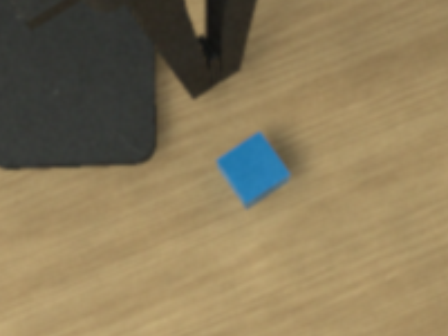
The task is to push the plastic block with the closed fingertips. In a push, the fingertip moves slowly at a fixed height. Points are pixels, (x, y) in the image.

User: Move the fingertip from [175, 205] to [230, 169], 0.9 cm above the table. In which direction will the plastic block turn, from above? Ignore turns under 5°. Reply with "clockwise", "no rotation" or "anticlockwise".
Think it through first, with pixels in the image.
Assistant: In the image, it goes mostly right.
The center of mass is at [253, 171].
The push's line passes above the center of mass.
Pushing right, above the center of mass, turns it clockwise.
Answer: clockwise
